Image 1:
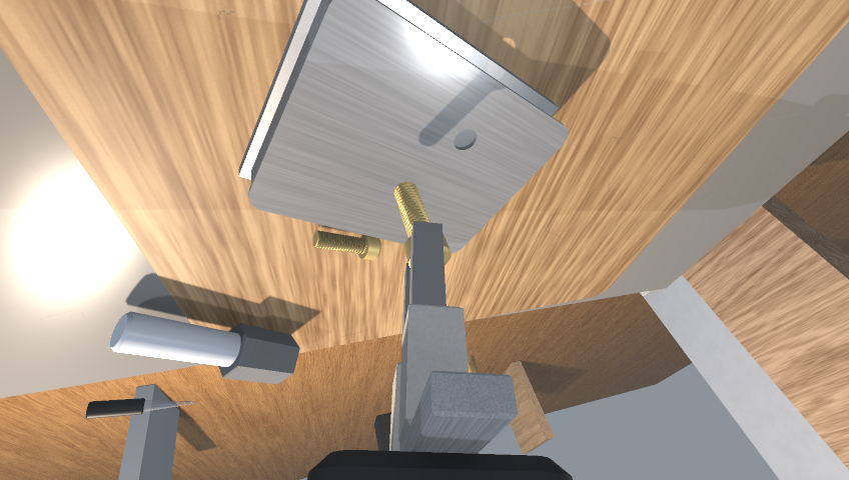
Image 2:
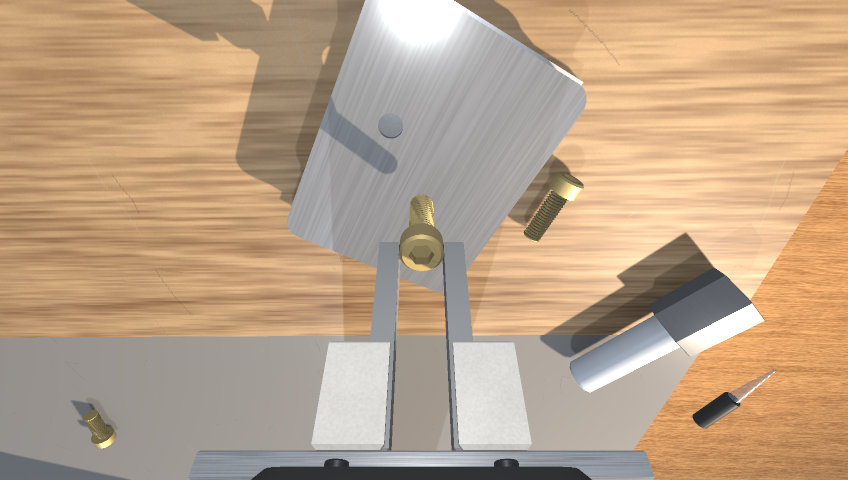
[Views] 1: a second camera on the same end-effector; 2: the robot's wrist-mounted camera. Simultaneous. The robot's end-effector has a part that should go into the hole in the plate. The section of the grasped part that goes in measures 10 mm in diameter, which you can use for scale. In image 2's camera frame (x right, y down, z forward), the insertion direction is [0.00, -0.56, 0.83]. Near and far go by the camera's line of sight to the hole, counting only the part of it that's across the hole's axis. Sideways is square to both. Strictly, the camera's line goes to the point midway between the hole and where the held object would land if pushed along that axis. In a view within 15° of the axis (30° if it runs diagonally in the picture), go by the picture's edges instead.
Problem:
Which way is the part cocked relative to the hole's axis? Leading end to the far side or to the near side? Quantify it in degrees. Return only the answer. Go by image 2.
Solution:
0°
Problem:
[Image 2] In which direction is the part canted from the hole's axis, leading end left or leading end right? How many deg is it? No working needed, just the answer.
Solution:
0°
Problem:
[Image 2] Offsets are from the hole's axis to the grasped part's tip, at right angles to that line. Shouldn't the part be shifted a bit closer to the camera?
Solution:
Yes
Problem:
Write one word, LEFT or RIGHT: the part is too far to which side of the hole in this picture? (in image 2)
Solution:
RIGHT
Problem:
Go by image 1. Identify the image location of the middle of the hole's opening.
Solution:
(465,139)
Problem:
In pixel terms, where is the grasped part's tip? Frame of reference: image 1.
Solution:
(405,190)
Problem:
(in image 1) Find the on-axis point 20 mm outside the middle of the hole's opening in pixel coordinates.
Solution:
(482,169)
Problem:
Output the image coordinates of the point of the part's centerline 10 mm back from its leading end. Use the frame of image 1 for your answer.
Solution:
(411,206)
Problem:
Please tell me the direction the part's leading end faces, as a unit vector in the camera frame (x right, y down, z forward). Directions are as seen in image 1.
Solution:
[-0.27, -0.75, 0.60]
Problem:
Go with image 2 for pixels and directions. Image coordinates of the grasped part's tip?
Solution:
(421,204)
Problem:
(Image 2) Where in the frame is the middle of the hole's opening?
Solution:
(390,126)
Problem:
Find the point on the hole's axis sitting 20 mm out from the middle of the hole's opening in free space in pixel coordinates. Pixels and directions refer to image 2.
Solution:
(386,141)
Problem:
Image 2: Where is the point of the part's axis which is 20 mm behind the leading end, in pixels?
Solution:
(421,228)
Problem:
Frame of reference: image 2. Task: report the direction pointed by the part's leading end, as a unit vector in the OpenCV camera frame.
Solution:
[0.00, -0.56, 0.83]
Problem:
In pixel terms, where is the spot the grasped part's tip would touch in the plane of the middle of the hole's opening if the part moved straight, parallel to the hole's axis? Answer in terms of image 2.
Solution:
(421,189)
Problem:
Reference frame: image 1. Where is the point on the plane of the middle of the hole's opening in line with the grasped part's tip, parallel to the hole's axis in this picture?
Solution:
(397,168)
